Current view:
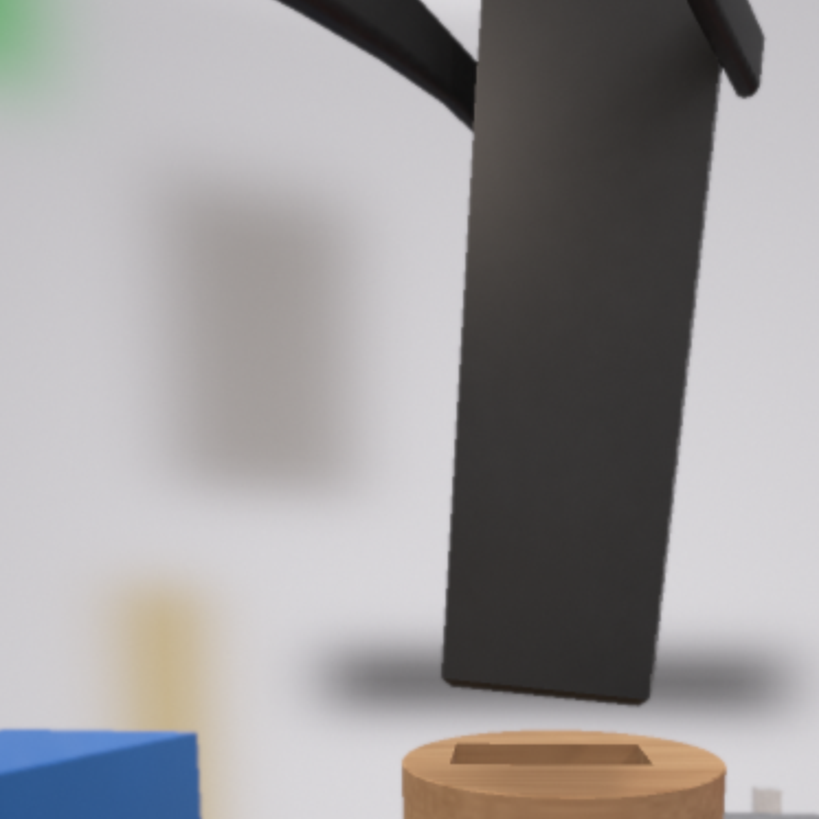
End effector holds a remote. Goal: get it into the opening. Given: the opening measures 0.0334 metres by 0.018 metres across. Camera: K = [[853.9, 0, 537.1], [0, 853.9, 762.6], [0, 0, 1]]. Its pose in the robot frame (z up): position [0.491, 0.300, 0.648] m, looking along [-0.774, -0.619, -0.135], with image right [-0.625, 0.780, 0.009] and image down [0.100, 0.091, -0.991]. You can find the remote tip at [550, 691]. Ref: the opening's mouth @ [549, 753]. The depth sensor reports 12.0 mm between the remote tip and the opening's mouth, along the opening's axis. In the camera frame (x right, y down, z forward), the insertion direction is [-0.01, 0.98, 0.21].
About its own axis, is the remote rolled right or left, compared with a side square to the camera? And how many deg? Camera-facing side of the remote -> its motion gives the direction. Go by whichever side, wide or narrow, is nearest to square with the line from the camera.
8.2 deg left
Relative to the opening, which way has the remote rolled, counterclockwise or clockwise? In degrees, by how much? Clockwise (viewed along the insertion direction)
11.4 deg clockwise
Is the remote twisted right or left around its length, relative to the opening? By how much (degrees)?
11.4 deg left
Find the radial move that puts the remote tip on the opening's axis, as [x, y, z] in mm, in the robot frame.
[-6.7, -5.2, 0.6]
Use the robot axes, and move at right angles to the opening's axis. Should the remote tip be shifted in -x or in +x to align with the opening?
-x
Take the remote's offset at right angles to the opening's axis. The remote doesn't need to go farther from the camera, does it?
Yes, it does.
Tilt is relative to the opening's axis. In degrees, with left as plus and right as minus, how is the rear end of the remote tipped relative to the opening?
-4.2°
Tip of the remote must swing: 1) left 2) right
2
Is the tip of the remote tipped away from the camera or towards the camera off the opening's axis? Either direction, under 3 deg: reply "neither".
neither
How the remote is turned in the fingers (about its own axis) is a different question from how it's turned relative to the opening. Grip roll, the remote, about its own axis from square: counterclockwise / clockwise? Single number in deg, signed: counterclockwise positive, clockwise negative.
+22.6
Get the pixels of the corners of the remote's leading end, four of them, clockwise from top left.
[451, 686], [472, 677], [643, 695], [639, 706]
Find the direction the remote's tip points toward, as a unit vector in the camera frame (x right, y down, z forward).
[-0.08, 0.97, 0.21]
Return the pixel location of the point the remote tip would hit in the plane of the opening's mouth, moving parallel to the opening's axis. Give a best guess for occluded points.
[549, 764]
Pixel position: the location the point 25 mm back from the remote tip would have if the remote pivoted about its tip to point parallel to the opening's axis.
[552, 530]
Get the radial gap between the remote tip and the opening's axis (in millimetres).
8.5
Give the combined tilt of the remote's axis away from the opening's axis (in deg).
4.2
